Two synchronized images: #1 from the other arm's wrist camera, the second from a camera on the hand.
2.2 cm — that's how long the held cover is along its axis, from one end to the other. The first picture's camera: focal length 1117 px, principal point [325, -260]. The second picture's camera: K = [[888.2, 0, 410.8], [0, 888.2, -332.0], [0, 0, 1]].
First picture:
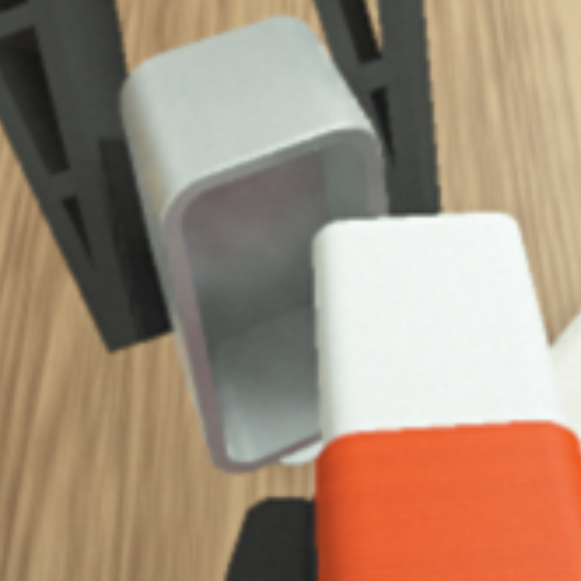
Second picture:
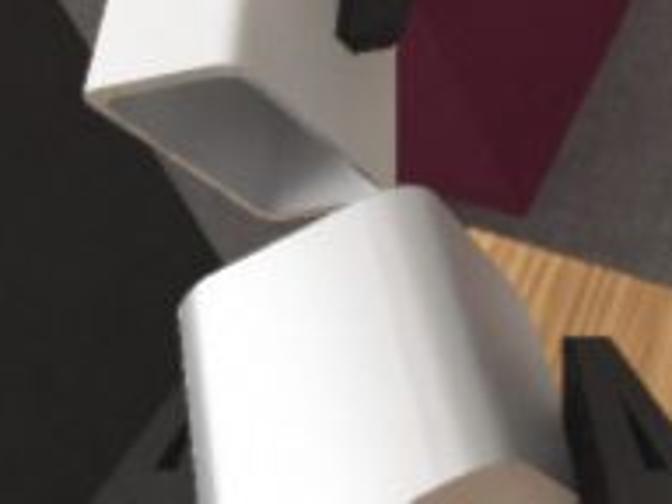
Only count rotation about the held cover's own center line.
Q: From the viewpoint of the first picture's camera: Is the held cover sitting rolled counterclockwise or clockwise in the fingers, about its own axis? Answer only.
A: Clockwise
